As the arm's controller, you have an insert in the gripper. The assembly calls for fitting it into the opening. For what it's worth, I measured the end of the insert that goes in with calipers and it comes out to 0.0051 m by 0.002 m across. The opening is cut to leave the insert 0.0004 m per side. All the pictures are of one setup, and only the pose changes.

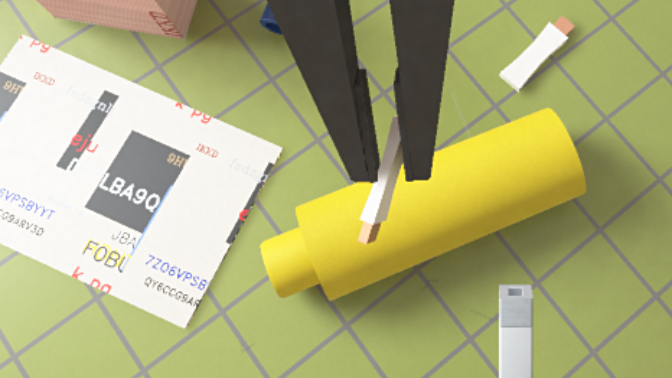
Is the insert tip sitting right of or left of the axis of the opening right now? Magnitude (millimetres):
31.3 mm left
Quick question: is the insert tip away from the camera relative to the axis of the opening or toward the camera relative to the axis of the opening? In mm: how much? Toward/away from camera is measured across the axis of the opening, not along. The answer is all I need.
6.5 mm away
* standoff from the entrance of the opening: 9.6 mm

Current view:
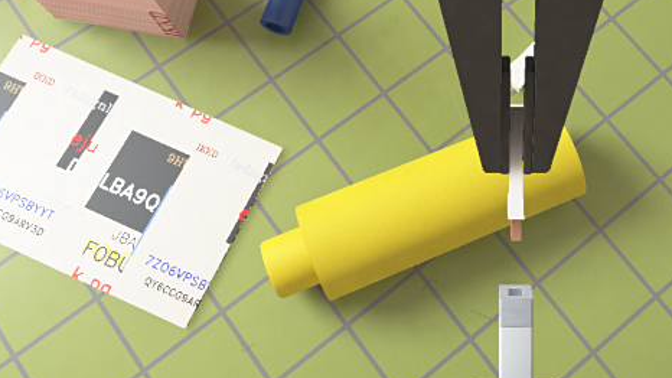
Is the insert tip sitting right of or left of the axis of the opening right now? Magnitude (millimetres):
0.0 mm
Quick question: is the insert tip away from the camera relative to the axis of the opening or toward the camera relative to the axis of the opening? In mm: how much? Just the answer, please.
0.0 mm
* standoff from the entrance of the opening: 11.2 mm

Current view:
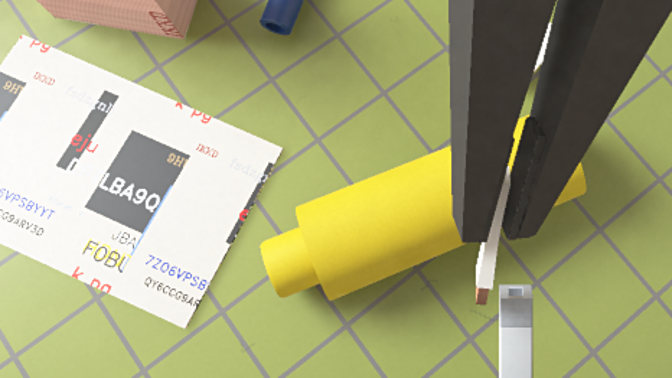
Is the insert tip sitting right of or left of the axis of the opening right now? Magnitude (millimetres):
7.0 mm left
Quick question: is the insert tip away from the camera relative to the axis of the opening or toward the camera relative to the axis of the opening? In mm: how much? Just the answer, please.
7.5 mm toward
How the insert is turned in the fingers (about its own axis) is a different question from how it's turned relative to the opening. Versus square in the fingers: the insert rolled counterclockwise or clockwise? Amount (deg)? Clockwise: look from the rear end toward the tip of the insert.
19° clockwise
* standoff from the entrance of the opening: 1.0 mm

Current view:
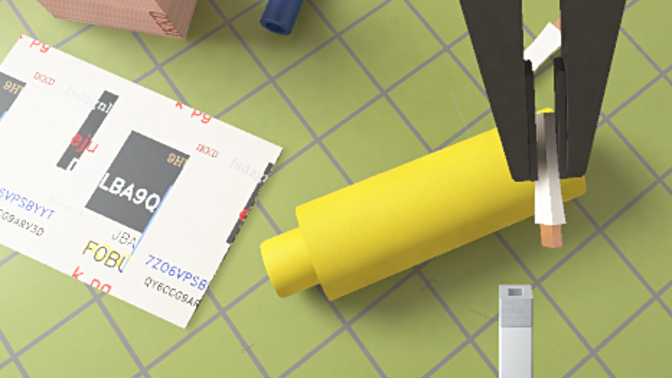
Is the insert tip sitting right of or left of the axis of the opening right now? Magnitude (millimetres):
7.5 mm right
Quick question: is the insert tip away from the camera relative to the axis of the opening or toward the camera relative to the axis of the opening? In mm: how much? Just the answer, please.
1.0 mm toward
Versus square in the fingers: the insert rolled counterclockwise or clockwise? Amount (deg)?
24° counterclockwise
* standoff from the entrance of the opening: 9.8 mm

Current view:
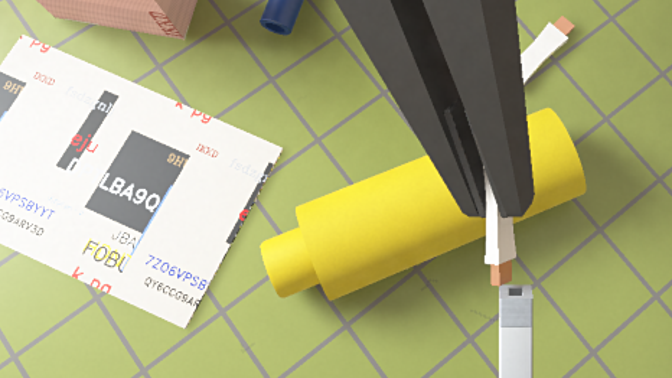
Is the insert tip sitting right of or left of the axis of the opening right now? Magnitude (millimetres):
2.9 mm left
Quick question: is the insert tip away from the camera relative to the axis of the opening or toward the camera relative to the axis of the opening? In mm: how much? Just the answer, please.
1.0 mm away
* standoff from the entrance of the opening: 1.5 mm

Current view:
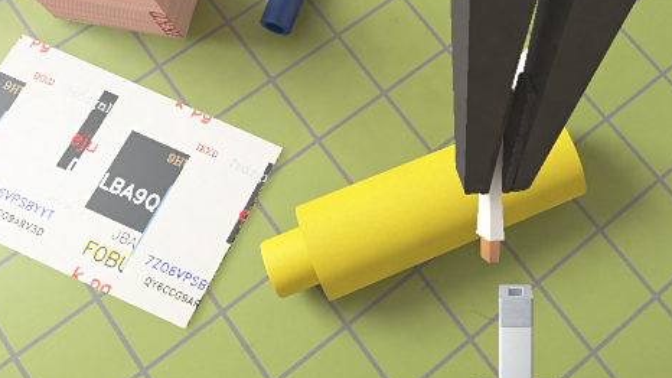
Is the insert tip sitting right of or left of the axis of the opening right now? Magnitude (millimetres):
5.2 mm left
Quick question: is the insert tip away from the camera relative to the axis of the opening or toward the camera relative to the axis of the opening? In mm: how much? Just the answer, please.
5.9 mm toward
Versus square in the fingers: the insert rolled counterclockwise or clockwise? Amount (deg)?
0°
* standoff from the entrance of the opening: 8.2 mm

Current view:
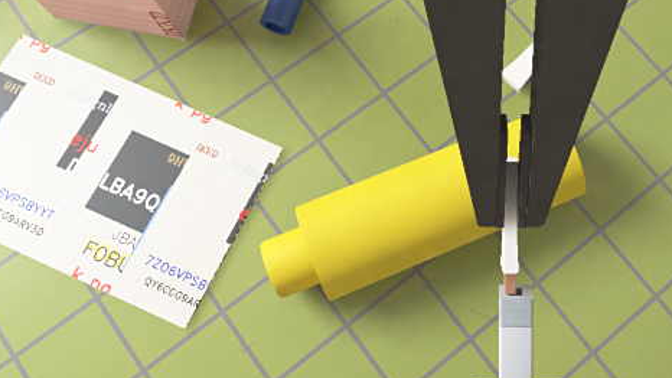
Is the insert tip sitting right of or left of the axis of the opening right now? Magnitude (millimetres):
1.3 mm left
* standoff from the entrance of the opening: 0.1 mm

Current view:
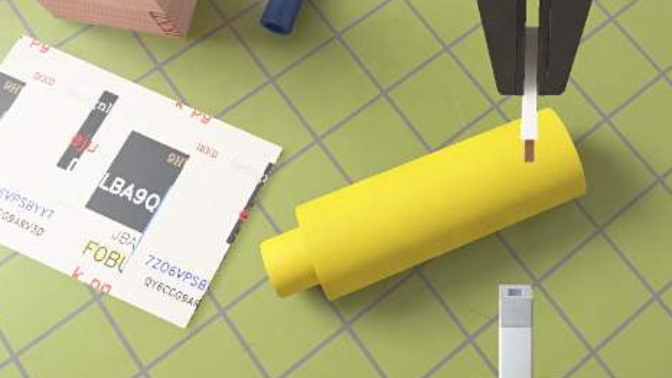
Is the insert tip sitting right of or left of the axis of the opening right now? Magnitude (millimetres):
2.7 mm right
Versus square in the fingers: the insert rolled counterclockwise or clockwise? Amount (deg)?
0°
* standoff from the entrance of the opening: 27.3 mm
